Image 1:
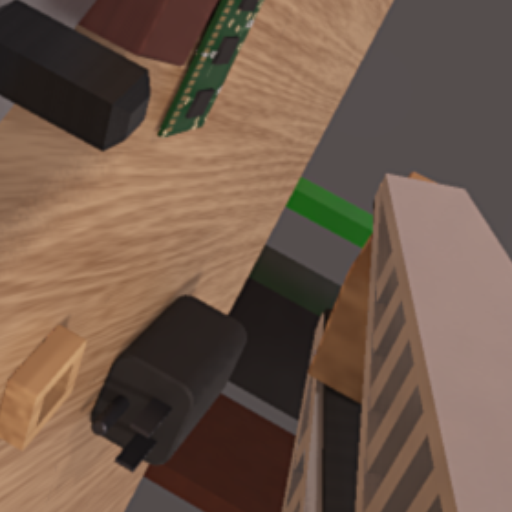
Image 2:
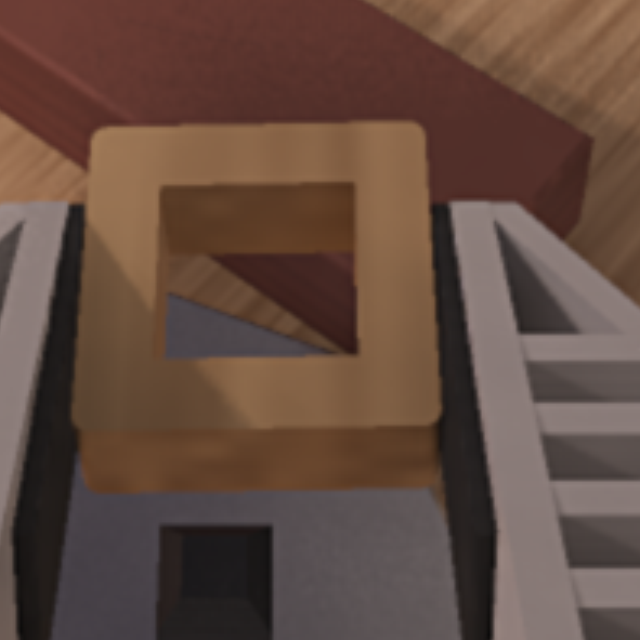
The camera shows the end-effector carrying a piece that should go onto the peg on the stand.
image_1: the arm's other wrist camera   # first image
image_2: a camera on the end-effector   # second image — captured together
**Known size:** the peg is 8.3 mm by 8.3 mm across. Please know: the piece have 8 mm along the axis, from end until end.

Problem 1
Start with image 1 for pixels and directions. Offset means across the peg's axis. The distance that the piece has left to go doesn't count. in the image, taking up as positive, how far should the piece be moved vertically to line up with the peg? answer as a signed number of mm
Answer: +3.5 mm

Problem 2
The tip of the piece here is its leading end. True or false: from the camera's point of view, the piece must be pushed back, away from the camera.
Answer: False

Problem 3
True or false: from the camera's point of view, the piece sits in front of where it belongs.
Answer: False

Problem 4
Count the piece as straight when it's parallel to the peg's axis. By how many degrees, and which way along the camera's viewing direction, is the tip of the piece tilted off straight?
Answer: 2° away from the camera
